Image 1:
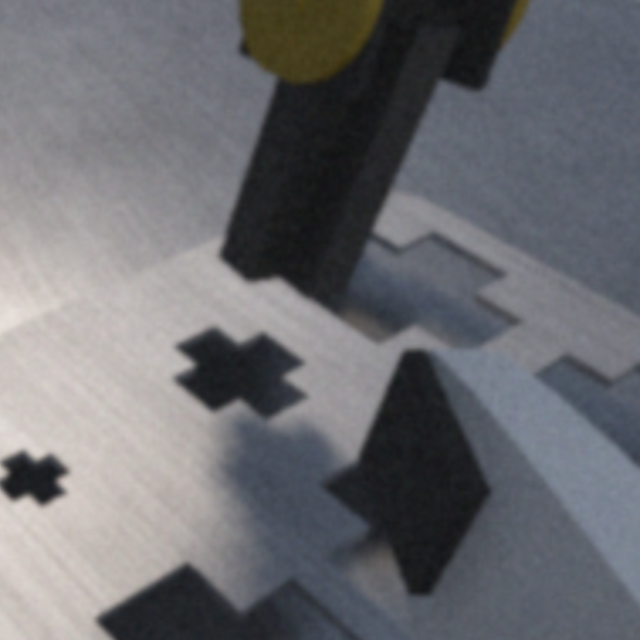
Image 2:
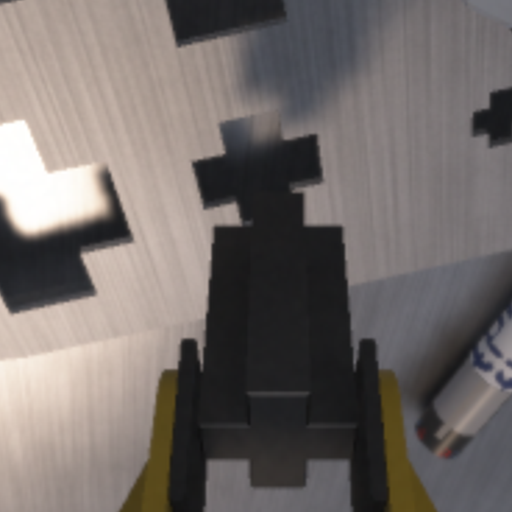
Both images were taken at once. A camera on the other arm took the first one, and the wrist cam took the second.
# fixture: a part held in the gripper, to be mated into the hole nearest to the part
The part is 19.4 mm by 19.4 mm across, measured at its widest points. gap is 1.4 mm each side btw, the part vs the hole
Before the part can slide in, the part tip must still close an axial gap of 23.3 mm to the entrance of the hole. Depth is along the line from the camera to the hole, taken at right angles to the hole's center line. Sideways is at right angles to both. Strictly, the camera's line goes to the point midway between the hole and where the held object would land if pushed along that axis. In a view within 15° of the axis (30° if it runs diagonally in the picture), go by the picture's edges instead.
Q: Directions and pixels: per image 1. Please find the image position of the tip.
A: (282, 264)
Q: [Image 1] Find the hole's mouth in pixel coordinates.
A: (239, 370)
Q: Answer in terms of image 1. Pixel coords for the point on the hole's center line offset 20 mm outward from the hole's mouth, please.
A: (265, 273)
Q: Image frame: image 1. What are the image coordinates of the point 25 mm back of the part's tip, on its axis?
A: (344, 103)
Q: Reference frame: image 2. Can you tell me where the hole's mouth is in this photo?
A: (259, 172)
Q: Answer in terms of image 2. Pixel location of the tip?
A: (278, 243)
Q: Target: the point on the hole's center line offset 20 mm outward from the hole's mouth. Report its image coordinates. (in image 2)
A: (276, 242)
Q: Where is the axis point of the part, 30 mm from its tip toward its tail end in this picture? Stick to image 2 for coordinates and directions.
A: (278, 392)
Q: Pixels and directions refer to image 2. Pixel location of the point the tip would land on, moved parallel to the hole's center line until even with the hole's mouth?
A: (257, 160)
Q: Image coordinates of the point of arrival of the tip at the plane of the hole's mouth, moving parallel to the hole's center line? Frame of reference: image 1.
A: (250, 379)
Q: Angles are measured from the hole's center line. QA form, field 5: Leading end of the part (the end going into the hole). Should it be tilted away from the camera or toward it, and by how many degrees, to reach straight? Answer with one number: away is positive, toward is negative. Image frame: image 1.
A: 7.7°
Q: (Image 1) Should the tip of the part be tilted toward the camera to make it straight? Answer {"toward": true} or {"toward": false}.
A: {"toward": false}
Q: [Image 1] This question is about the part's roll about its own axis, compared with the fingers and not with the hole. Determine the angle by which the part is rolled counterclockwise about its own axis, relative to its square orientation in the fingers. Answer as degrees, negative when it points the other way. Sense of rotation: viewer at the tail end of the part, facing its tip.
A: 0.0
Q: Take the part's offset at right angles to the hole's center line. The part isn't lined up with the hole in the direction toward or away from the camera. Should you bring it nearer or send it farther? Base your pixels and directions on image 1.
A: Farther
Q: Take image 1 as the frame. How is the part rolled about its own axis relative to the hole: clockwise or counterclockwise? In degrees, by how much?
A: Clockwise, 8.6°
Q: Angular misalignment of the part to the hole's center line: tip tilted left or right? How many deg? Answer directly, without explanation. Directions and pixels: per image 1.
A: Left, 4.8°
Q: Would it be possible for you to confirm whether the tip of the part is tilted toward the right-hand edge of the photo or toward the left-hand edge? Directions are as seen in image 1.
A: It is tilted toward the left-hand edge.
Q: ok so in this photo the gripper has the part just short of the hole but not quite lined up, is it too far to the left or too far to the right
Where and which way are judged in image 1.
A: too far to the right
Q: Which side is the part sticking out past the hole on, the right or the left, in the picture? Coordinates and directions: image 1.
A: right
